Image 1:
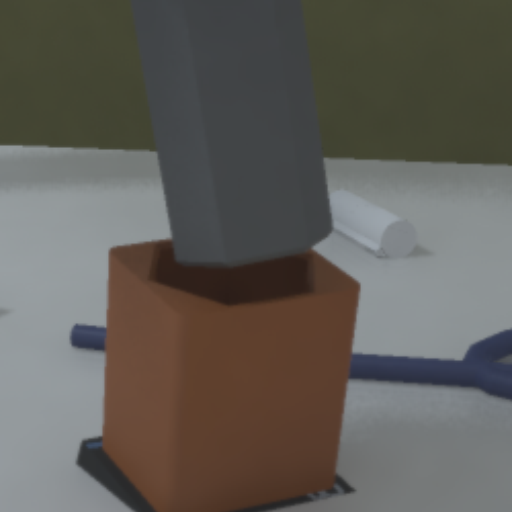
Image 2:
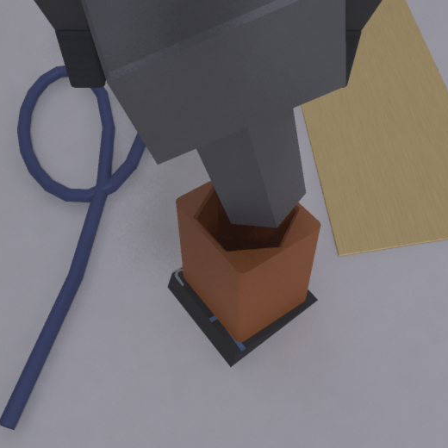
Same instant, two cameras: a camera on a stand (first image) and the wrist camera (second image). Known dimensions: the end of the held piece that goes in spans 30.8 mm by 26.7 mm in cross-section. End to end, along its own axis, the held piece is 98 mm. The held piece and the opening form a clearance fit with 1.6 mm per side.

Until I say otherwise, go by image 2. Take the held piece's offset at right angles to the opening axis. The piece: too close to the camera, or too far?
Too far
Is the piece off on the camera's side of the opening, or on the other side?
the other side
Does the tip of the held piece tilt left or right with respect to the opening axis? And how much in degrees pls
10 degrees right
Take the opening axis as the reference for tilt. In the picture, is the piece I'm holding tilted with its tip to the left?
No
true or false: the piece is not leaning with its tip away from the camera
false
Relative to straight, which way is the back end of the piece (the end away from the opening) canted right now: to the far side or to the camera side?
Camera side
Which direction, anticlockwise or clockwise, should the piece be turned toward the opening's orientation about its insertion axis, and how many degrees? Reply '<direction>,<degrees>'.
anticlockwise,18
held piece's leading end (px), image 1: x=255, y=251
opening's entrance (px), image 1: x=232, y=267
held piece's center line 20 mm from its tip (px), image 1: x=239, y=146
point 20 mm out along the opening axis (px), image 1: x=240, y=168
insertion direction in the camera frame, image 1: [-0.03, 0.84, 0.53]
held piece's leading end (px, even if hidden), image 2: x=260, y=191
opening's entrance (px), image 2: x=246, y=212
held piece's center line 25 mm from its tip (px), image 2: x=249, y=153
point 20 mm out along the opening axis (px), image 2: x=248, y=170
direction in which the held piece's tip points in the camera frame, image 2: [0.22, 0.39, 0.90]
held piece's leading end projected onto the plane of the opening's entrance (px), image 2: x=260, y=202
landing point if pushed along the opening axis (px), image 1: x=253, y=279
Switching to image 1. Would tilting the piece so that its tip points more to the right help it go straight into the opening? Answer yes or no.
no
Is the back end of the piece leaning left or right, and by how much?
Left, 14°
